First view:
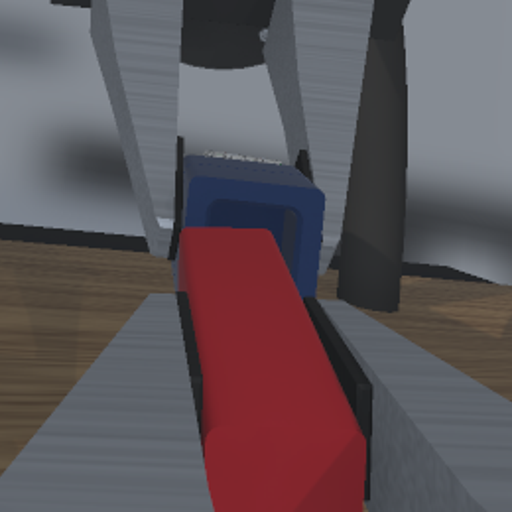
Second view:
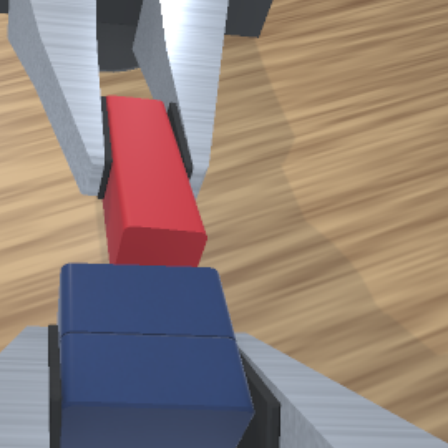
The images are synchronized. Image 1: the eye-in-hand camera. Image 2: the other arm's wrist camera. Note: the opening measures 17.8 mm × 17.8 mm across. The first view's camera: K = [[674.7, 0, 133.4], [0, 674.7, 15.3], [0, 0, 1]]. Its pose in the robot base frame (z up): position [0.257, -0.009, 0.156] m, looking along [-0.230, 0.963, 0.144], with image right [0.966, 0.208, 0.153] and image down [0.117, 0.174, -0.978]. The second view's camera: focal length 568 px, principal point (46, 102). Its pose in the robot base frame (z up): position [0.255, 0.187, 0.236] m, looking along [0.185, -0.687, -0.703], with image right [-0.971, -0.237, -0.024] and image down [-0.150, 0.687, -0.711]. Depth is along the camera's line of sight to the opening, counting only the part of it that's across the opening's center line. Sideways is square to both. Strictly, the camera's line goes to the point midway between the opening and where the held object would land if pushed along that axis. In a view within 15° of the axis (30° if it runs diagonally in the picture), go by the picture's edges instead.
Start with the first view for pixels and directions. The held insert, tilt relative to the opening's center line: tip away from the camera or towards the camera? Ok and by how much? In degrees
towards, 6°

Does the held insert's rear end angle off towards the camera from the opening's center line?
no

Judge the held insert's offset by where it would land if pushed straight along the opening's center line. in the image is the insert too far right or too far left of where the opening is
too far left

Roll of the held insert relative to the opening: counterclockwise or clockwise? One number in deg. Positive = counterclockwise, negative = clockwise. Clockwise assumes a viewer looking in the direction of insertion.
5

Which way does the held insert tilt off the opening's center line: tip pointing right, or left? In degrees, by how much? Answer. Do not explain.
right, 3°

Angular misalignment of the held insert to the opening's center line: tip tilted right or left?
right
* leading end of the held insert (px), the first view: (225, 272)
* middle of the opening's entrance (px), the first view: (251, 250)
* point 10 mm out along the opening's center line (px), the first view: (259, 268)
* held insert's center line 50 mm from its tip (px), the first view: (279, 486)
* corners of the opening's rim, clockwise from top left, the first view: (212, 202), (299, 211), (290, 299), (203, 289)
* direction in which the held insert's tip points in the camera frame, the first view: [0.01, -0.10, 1.00]
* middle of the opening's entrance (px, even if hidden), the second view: (131, 310)
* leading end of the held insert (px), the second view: (158, 260)
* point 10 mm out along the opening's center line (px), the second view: (126, 266)
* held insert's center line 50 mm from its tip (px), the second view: (130, 127)
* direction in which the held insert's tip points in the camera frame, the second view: [-0.01, 0.51, -0.86]
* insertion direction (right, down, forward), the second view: [-0.02, 0.61, -0.79]
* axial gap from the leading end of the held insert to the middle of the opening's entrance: 12.4 mm
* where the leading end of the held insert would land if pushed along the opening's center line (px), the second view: (167, 314)
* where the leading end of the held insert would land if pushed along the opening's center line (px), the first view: (217, 250)

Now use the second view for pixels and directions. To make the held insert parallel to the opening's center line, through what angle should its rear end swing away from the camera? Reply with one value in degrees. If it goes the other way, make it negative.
-7

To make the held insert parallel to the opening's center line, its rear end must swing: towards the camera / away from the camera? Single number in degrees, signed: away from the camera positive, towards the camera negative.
-7

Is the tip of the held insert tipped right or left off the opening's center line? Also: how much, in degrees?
right, 2°

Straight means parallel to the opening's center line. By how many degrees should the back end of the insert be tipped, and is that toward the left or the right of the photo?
2°, toward the right.
